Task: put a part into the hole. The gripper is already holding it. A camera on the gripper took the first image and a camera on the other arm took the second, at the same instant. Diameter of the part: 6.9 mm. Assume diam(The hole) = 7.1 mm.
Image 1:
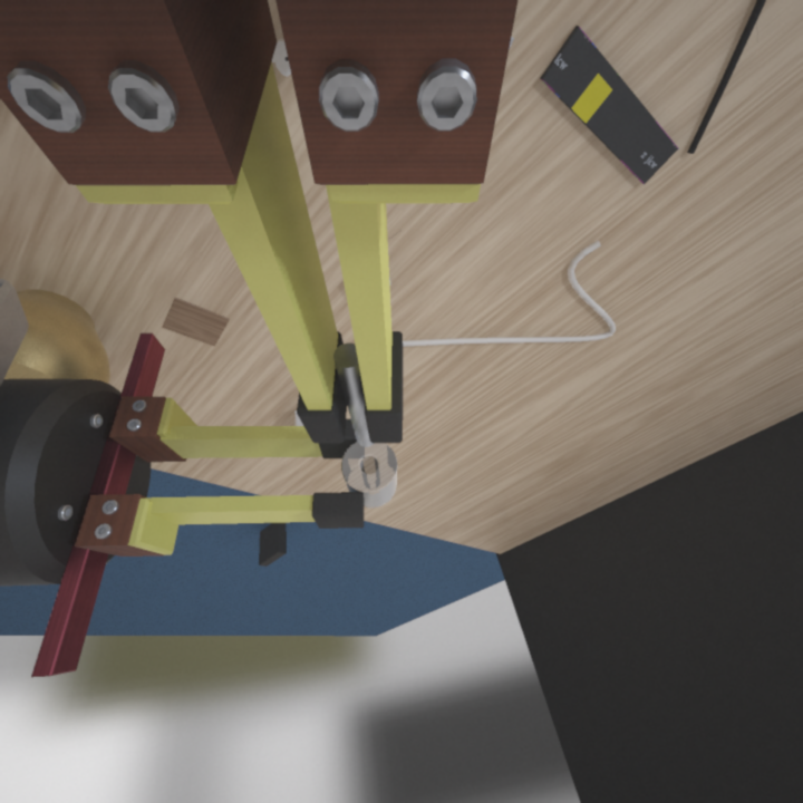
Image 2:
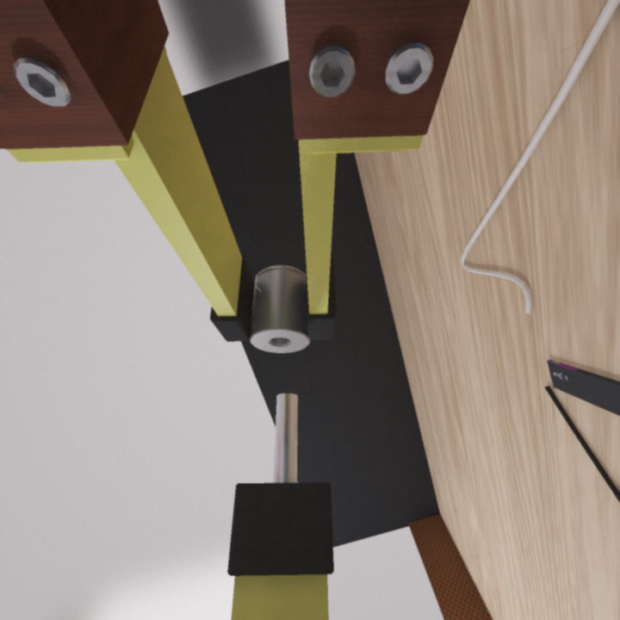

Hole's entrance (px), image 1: [369, 464]
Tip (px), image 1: [366, 437]
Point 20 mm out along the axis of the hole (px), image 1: [366, 445]
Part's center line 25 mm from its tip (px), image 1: [359, 405]
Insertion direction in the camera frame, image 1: [-0.02, 0.46, 0.89]
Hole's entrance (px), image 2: [280, 342]
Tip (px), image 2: [287, 396]
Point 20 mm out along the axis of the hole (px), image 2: [278, 397]
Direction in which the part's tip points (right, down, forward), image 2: [-0.01, -0.86, 0.51]
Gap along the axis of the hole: 19 mm
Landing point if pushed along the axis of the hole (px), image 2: [288, 342]
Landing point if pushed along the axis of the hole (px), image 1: [369, 456]
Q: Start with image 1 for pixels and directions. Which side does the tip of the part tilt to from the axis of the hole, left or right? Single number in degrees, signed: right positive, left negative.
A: +1
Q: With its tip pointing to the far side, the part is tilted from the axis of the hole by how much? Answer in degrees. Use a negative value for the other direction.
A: 0
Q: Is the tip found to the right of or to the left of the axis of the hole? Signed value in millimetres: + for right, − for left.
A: +1
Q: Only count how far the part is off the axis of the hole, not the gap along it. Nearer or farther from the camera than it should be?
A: farther
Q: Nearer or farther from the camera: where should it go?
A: nearer
